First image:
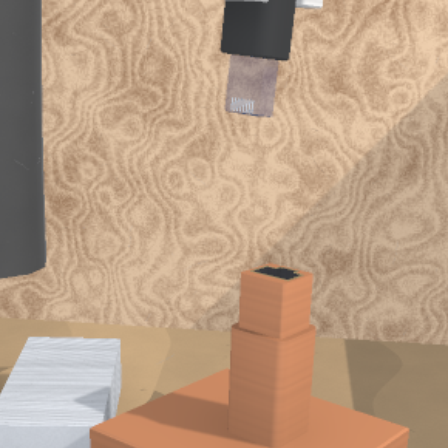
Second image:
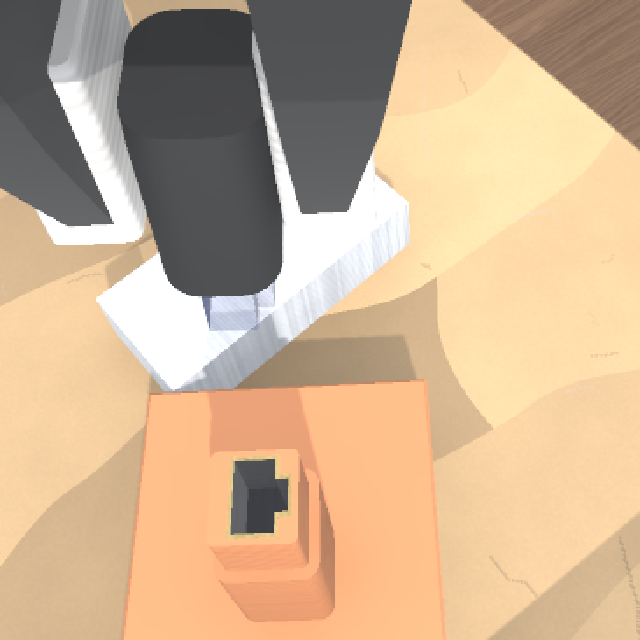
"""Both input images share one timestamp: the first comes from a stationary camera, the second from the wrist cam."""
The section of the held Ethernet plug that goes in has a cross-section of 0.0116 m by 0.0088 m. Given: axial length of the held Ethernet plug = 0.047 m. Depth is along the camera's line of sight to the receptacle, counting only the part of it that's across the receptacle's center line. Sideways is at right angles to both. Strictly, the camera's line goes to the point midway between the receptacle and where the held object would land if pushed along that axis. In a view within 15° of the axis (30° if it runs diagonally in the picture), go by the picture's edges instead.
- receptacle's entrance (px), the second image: [253, 496]
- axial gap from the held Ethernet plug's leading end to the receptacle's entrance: 0.042 m
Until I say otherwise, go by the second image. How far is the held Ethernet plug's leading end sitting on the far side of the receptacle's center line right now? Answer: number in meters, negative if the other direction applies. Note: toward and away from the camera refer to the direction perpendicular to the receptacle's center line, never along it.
0.013
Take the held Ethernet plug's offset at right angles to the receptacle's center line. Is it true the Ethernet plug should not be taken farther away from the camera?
Yes
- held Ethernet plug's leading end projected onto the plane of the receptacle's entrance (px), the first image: [242, 260]
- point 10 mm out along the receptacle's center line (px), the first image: [279, 238]
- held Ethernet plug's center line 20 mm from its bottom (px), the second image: [221, 216]
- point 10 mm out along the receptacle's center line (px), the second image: [243, 476]
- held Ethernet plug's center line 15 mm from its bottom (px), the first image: [254, 57]
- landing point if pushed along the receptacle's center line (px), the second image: [275, 408]
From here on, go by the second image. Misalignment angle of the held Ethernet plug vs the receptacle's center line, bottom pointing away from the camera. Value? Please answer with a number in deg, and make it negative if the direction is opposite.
3
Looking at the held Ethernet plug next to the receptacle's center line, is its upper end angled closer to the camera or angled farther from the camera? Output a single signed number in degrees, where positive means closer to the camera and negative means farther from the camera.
3
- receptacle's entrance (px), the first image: [277, 273]
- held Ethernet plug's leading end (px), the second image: [235, 293]
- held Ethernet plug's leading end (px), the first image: [248, 114]
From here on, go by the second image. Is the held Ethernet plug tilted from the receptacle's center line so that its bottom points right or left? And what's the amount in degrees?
4° left
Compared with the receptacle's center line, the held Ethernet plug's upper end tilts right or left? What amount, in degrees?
4° right
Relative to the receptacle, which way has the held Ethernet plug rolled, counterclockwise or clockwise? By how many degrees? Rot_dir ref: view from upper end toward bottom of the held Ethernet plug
1° counterclockwise
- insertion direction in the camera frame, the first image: [-0.06, 0.92, 0.38]
